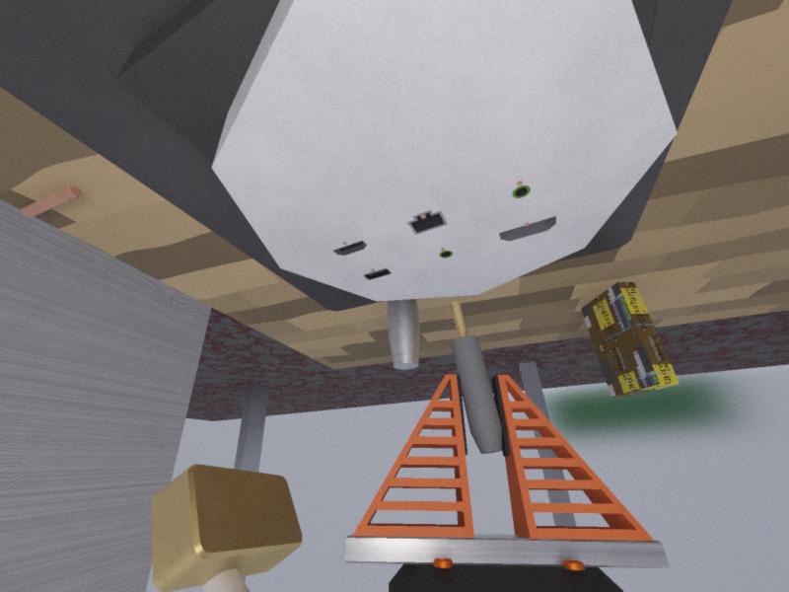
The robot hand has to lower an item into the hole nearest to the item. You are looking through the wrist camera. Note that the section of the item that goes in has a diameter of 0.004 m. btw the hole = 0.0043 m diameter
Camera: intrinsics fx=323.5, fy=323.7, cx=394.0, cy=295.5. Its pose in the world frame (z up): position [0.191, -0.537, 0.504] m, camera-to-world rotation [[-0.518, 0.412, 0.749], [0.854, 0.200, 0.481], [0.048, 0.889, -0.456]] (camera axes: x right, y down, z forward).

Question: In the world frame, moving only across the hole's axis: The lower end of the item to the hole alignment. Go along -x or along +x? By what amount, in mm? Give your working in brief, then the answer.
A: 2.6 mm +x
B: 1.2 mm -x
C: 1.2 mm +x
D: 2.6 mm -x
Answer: Move right ≈ -0.7 mm, along [-0.70, 0.72, 0.00]
Move to the far side ≈ 3.0 mm, along [0.72, 0.70, 0.00]
x: -0.7 × -0.7 + 3.0 × 0.72 = 2.6 mm
Answer: A
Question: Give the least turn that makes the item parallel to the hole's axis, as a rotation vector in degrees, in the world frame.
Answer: [2, 5, 0]
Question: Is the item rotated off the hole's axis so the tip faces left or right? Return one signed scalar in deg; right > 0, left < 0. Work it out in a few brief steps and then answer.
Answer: Tip at (454, 302)
50 mm back along its center line: (485, 426)
If it were straight, that would be at (473, 428)
The difference has a component of 11.9 px right
At about 2.92 px/mm, that's 11.9 / 2.92 = 4.1 mm
Its back end leans asin(4.1 / 50) = 5° that way, so its tip points left
Answer: -5
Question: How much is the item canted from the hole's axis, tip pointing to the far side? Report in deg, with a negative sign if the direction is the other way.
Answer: 3
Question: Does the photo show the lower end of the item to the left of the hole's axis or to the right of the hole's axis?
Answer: Right
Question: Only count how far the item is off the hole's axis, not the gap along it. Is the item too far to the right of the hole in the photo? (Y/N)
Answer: Y
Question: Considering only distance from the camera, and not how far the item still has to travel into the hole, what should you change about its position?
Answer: Move it farther from the camera
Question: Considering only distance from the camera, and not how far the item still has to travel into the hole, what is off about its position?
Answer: It is too close to the camera
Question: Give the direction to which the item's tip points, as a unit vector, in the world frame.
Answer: [0.09, -0.03, -1.00]
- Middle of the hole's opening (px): (446, 254)
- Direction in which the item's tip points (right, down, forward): [-0.12, -0.85, 0.51]
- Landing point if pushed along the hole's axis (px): (447, 250)
